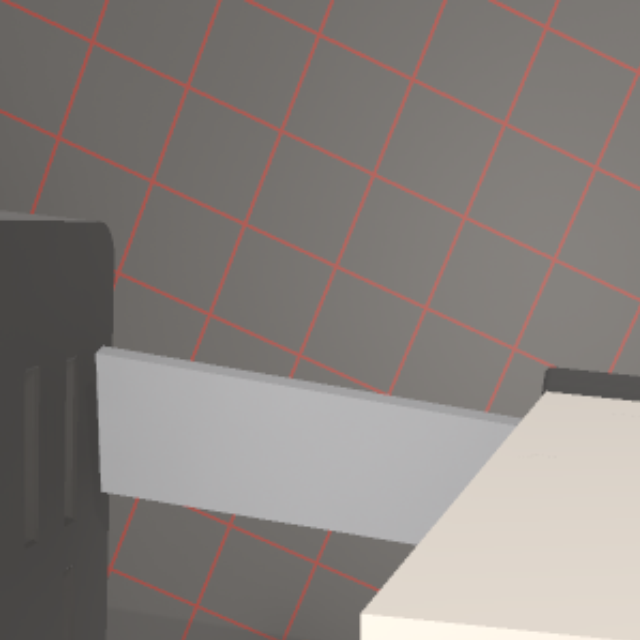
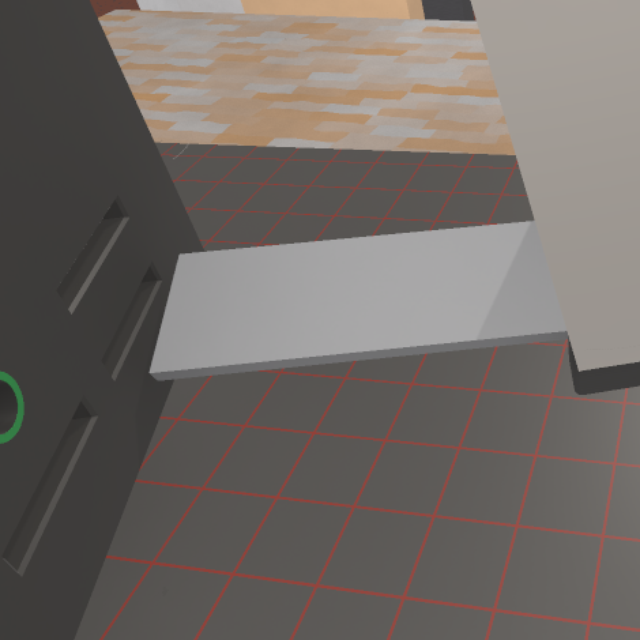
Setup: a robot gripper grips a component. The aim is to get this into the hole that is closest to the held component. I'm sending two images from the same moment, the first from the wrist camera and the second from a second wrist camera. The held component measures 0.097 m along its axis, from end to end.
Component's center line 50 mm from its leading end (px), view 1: (408, 473)
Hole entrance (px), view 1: (71, 442)
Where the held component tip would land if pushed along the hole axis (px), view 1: (79, 418)

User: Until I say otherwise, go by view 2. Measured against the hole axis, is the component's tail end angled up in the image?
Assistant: No
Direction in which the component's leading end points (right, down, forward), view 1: [-0.99, -0.17, -0.04]

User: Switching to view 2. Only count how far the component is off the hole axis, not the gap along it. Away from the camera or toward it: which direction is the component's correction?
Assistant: Toward the camera.

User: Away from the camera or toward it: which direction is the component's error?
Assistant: Away from the camera.
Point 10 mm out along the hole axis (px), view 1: (134, 448)
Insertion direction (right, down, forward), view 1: [-0.99, -0.10, -0.02]
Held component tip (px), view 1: (101, 420)
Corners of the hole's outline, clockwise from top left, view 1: (67, 362), (77, 359), (74, 518), (65, 523)
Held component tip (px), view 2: (168, 314)
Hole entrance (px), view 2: (134, 316)

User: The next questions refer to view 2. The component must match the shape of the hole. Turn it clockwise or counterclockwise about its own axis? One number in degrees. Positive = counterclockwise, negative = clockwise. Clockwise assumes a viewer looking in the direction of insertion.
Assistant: -18

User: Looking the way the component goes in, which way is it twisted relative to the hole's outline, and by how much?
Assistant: Counterclockwise, 18°
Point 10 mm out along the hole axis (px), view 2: (194, 308)
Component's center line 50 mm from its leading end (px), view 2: (445, 287)

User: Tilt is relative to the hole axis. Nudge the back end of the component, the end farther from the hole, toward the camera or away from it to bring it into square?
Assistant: Away from it

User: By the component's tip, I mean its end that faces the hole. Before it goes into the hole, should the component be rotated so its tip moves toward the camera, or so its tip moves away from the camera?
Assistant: It should be rotated so its tip moves toward the camera.
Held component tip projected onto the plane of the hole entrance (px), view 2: (147, 317)

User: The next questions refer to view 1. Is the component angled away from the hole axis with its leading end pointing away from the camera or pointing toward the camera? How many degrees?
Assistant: Toward, 1°
